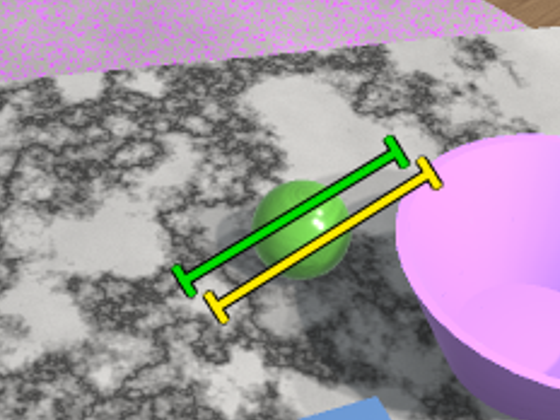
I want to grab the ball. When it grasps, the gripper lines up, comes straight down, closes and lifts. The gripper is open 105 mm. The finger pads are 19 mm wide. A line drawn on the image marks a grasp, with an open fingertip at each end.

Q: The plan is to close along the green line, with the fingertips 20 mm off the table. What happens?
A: It's held firmly, and lifts cleanly.
